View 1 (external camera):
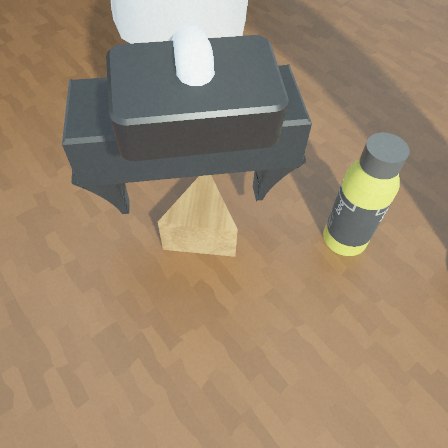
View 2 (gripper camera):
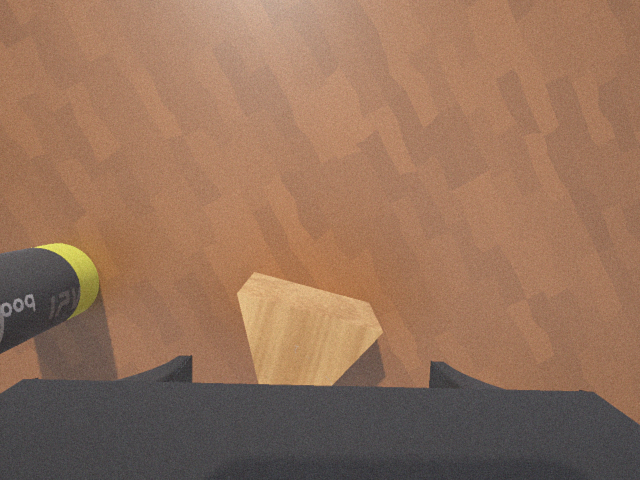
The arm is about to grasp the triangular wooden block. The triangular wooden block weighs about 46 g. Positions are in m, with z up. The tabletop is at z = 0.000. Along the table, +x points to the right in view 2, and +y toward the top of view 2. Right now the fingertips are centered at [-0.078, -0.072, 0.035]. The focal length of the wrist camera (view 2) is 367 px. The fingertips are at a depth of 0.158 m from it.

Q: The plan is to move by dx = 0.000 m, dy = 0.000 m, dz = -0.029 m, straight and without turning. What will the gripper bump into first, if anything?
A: Nothing

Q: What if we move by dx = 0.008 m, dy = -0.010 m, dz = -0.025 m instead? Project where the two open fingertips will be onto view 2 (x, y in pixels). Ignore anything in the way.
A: [225, 366] and [428, 371]

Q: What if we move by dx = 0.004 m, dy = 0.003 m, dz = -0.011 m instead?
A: [209, 355] and [430, 360]

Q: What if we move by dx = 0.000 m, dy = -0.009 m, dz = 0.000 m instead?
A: [193, 392] and [428, 398]
